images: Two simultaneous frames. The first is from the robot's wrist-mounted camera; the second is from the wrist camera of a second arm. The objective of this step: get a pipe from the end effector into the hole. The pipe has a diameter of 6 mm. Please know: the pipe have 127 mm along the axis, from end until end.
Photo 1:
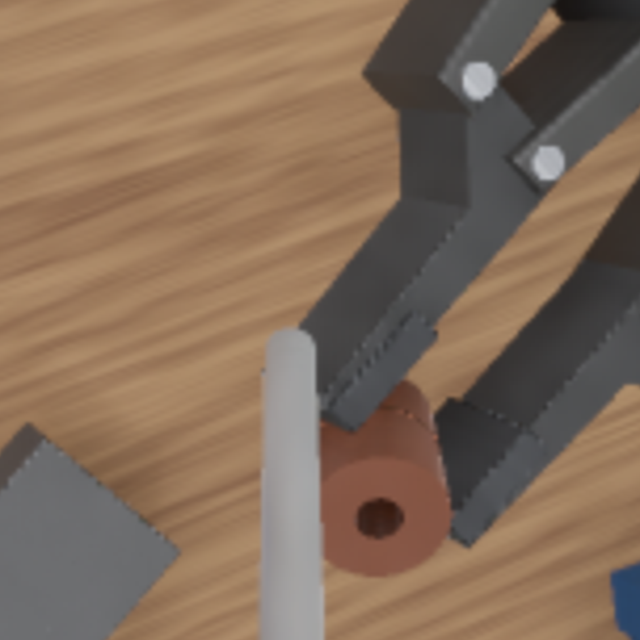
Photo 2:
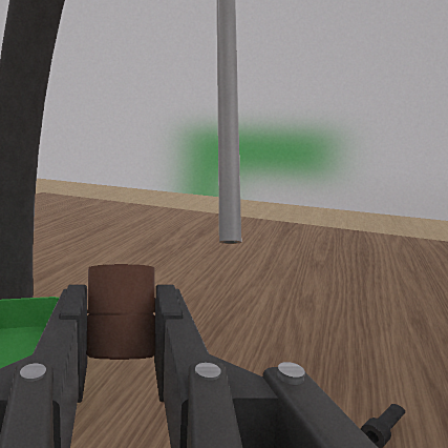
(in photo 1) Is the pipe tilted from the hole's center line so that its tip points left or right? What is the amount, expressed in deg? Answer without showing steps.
2° right
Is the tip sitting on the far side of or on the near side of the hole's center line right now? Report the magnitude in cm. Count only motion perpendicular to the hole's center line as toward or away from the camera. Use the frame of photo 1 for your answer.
3.00 cm to the near side
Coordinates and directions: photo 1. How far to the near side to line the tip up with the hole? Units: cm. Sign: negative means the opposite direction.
-3.00
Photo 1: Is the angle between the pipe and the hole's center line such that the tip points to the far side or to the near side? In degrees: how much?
2° to the far side
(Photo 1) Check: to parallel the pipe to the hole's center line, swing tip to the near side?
yes
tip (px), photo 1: (290, 350)
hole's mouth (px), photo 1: (379, 518)
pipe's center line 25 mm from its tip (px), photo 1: (290, 457)
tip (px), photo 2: (230, 242)
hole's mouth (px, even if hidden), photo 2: (121, 268)
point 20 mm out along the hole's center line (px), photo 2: (121, 201)
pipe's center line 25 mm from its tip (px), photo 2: (228, 156)
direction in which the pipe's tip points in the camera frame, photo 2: [-0.04, 0.96, -0.28]
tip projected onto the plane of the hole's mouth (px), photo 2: (231, 264)
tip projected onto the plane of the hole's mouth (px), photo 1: (288, 327)
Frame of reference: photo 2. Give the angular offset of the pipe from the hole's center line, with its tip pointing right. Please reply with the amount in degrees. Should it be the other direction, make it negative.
-3
